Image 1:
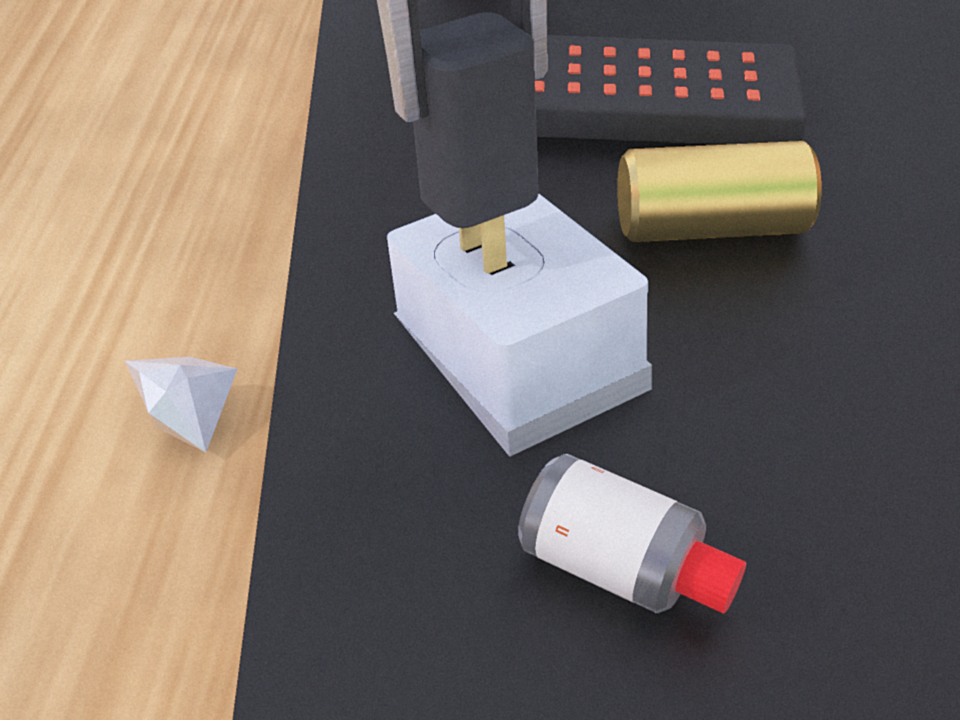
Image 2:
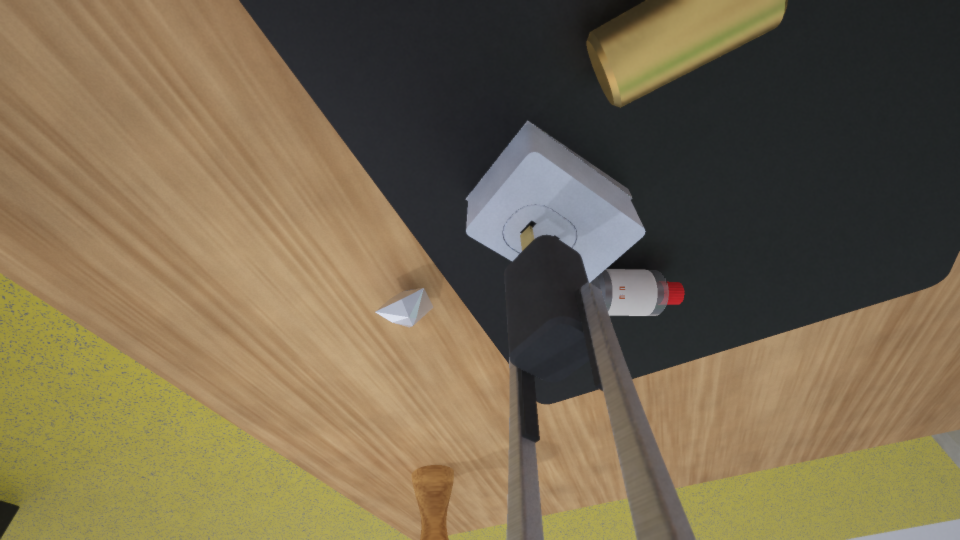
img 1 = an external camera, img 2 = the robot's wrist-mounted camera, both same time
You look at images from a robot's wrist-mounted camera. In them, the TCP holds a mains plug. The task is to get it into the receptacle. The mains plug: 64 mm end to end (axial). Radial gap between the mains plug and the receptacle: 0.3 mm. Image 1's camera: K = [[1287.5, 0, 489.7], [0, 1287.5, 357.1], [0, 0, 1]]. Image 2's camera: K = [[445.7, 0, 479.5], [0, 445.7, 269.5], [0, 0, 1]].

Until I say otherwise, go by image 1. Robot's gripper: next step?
Shift the mains plug 1 mm to the right and 1 mm further from the camera. Then slide it straight in.
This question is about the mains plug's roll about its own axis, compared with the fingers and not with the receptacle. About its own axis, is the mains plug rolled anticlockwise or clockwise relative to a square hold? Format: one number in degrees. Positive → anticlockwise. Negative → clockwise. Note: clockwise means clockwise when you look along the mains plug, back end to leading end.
0
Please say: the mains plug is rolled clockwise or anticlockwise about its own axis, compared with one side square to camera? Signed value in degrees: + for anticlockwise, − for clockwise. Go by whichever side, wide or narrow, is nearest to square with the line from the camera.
28
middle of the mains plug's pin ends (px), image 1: (483, 258)
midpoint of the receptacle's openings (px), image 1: (488, 257)
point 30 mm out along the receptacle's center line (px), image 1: (480, 160)
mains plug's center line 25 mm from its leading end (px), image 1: (478, 178)
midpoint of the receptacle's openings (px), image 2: (539, 235)
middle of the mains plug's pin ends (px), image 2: (537, 238)
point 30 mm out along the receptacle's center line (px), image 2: (547, 281)
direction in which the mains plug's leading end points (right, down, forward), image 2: [0.00, -0.62, 0.78]
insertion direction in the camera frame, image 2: [0.02, -0.63, 0.78]
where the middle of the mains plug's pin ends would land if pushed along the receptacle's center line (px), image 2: (537, 237)
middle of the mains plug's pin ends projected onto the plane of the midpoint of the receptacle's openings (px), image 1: (483, 259)
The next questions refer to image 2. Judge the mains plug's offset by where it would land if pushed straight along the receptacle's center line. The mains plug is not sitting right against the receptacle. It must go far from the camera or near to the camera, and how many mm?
Near to the camera, by 1 mm.
